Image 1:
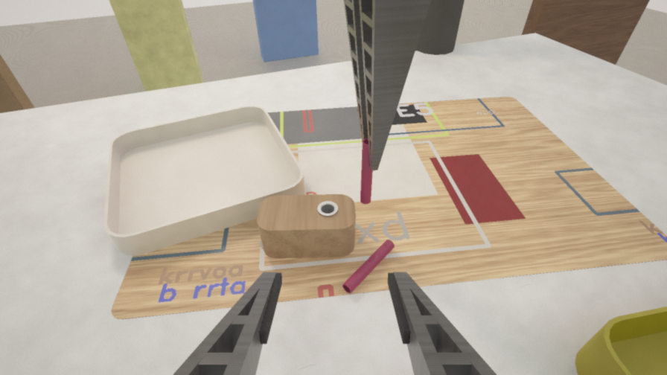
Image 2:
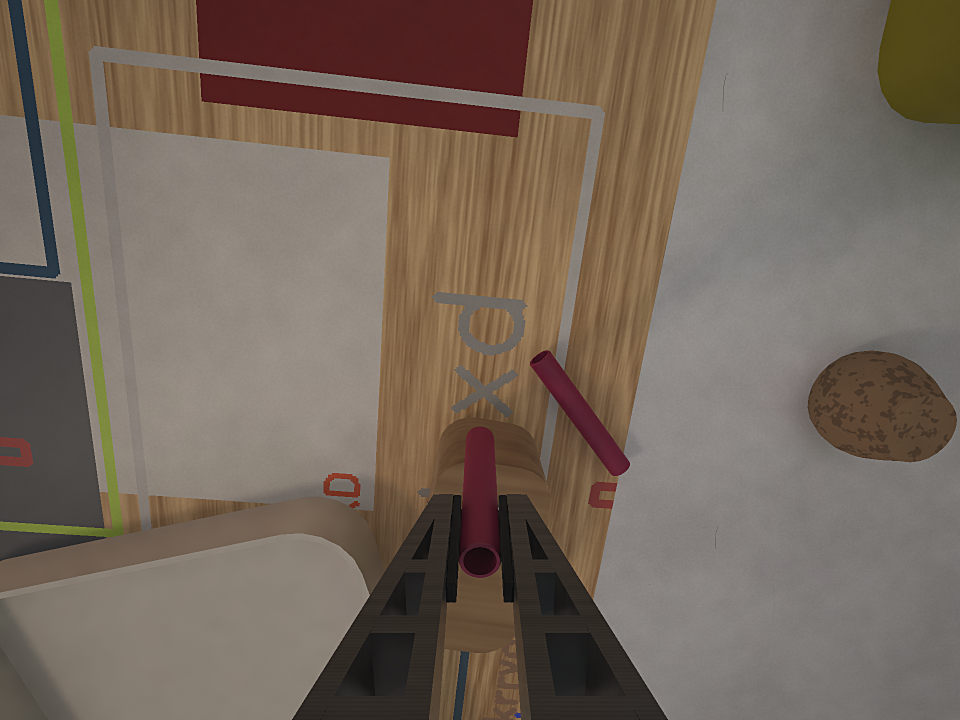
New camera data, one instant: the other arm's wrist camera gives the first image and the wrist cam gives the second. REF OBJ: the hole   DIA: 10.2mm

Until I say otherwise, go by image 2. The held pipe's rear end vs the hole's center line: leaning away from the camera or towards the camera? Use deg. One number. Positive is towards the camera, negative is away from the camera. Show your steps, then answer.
If it were straight, the held pipe would be seen about 26° from end-on
It's seen about 26° from end-on
Its rear end leans 26 - 26 = 0°
Answer: 0

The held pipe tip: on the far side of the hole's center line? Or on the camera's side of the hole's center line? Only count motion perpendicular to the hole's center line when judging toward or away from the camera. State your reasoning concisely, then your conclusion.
Image 2: leading end at [479, 439], hole at [484, 525]
Image 1: leading end at [365, 200], hole at [327, 208]
Let g be the gap along the axis, d the offset away from image 2's camera, and s the offset to the right in image 2
s ≈ 0.4 mm
In image 2 it looks -24.8 mm out along the axis: 0.58 g + 0.81 d = -24.8
In image 1 it looks 4.9 mm out along the axis: 0.71 g - 0.16 d - 0.69 s = 4.9
Solving: g = 0.3 mm, d = -30.9 mm
Answer: Camera's side

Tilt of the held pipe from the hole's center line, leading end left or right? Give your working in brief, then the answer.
Leading end at [479, 439]
50 mm back along its center line: [479, 546]
If it were straight, that would be at [487, 546]
The difference has a component of 7.3 px left
At about 4.79 px/mm, that's 7.3 / 4.79 = 1.5 mm
Its rear end leans asin(1.5 / 50) = 2° that way, so its leading end points right
Answer: Right

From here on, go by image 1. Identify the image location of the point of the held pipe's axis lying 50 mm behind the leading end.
[368, 147]

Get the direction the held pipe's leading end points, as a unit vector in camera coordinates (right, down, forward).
[0.02, 0.78, 0.63]

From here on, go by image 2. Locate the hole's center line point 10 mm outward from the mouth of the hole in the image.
[485, 545]

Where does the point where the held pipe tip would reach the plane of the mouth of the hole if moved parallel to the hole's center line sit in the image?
[479, 438]

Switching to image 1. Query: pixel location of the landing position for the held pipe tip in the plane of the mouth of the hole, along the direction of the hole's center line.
[365, 200]

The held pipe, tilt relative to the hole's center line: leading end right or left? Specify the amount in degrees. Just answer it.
0 deg
